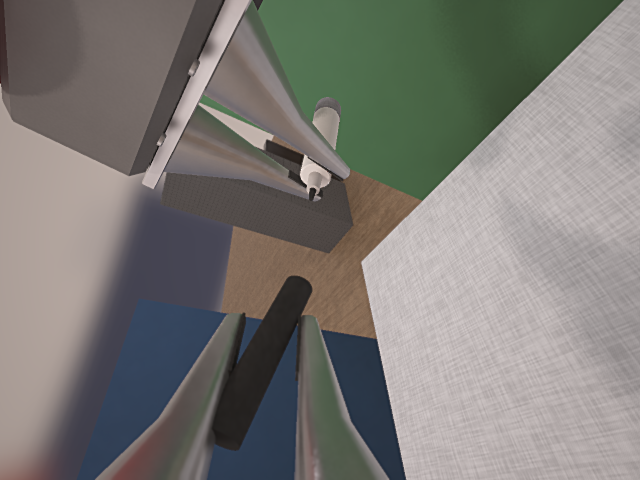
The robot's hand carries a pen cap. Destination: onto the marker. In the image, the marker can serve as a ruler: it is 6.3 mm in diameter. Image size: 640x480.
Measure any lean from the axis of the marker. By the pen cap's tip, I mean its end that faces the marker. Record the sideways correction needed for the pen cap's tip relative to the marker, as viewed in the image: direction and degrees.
Left, 13°
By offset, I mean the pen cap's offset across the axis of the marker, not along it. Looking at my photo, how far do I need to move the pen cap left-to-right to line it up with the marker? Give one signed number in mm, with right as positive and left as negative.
-1.6 mm
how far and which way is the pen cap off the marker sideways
1.6 mm right
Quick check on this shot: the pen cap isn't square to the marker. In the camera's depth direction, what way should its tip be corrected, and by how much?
Toward the camera, 14°
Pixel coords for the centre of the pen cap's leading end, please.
(299, 285)
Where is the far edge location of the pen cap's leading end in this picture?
(296, 294)
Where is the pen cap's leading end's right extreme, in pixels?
(312, 290)
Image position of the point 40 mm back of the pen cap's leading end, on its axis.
(241, 396)
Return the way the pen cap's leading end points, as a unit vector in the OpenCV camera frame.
[0.30, -0.59, 0.75]
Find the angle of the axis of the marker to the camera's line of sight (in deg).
45°
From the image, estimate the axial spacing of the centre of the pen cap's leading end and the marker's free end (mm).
41.5 mm
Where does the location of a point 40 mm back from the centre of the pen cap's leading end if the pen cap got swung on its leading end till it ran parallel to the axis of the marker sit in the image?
(275, 416)
